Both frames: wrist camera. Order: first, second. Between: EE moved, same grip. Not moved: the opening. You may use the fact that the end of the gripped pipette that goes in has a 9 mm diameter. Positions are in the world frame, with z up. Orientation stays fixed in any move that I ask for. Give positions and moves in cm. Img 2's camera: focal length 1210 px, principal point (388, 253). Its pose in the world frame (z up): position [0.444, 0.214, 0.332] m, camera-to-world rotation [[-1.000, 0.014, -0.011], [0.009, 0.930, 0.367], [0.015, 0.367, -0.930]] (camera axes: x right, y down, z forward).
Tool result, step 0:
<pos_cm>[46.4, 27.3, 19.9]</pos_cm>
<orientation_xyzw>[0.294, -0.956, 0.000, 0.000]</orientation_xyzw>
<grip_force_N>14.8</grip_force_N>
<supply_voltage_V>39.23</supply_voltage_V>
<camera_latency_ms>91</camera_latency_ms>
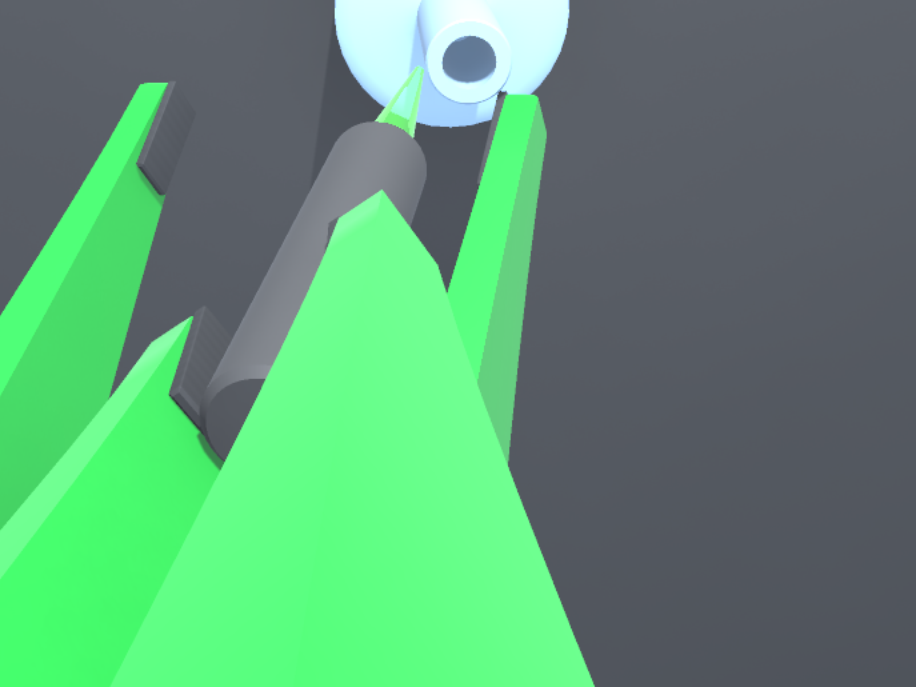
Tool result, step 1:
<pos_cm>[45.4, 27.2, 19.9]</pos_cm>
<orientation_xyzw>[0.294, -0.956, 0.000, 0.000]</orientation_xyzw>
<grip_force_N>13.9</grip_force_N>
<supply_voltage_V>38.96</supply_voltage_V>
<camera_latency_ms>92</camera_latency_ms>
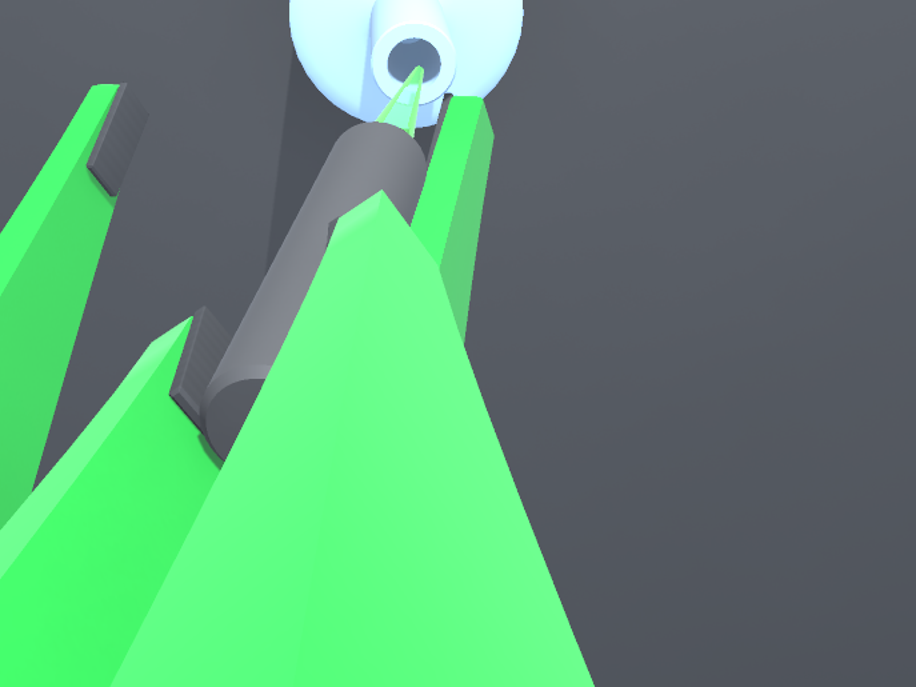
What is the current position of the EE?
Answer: [45.4, 27.2, 19.9]

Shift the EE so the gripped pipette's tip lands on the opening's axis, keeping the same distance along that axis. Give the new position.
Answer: [45.5, 27.1, 19.9]

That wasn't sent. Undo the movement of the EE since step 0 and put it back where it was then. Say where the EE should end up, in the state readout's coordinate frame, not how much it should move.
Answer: [46.4, 27.3, 19.9]
